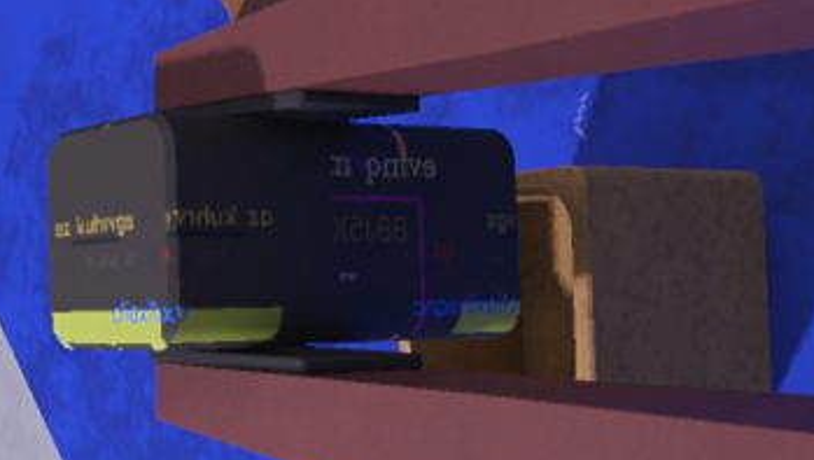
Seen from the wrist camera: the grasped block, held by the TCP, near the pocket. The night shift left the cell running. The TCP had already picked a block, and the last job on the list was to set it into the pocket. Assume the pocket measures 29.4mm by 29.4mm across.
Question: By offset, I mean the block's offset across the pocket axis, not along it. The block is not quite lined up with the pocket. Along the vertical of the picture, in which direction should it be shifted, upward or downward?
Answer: Downward
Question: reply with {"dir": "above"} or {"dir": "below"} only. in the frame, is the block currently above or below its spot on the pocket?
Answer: {"dir": "above"}
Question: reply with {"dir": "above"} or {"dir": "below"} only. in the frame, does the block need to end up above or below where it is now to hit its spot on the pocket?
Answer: {"dir": "below"}
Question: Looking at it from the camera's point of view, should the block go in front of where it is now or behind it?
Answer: behind
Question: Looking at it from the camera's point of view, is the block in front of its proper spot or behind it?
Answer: front
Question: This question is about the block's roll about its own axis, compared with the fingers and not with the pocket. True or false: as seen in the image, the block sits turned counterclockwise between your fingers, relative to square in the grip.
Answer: True
